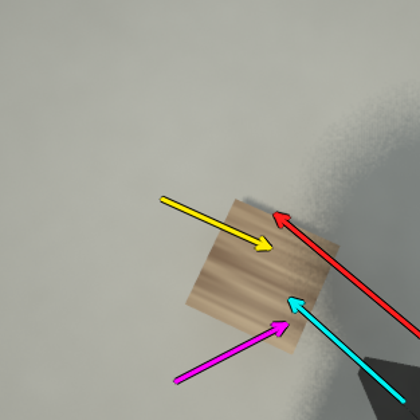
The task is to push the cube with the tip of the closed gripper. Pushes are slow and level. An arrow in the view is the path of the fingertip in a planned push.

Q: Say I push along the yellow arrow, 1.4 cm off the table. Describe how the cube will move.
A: It slides, and turns clockwise by about 20° (seen from above).
